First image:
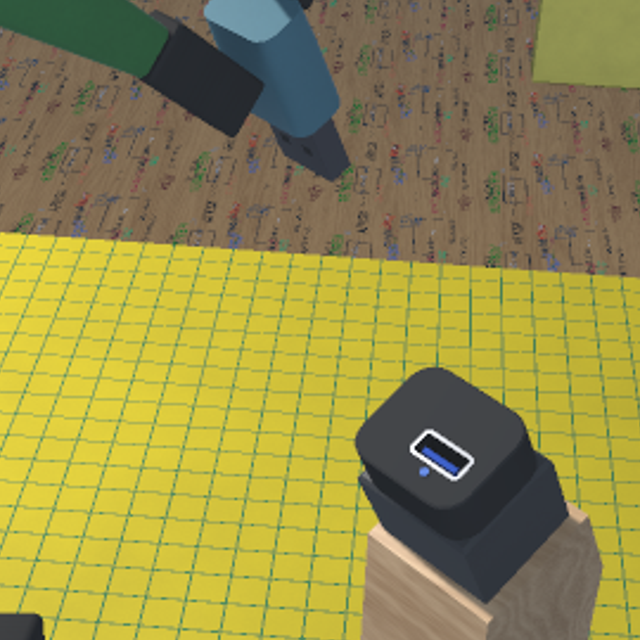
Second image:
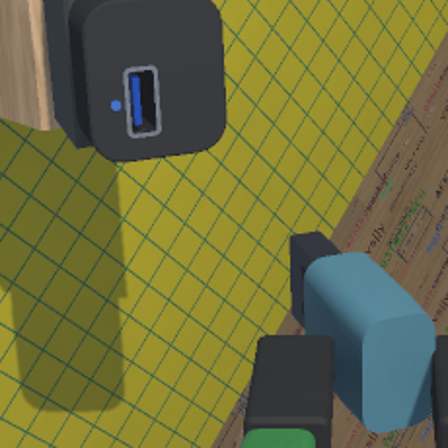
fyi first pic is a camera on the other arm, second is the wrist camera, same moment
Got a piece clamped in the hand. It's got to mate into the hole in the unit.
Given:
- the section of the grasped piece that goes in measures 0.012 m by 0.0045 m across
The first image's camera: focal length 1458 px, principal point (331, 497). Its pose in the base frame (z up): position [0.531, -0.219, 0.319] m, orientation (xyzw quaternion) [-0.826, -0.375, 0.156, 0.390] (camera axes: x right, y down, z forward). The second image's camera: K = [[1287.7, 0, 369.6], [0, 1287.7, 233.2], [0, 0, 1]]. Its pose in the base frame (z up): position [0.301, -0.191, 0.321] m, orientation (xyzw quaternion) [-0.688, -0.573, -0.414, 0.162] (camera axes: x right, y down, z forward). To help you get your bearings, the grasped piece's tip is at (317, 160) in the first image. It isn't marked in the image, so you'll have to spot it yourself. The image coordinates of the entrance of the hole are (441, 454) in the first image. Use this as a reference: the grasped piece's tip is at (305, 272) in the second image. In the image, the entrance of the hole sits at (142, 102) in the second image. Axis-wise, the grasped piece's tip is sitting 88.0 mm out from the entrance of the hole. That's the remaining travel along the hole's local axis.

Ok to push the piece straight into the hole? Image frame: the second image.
Yes. It's lined up and straight, so guide it straight in.
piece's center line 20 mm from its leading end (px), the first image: (276, 67)
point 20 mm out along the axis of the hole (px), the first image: (418, 400)
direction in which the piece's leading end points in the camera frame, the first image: [0.29, 0.50, 0.81]
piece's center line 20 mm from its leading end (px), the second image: (361, 333)
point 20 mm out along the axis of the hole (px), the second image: (170, 131)
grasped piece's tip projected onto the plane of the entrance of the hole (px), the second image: (142, 102)
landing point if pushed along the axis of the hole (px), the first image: (441, 454)
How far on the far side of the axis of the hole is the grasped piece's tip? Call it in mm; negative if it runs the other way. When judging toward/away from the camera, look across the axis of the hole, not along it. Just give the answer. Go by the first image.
0.0
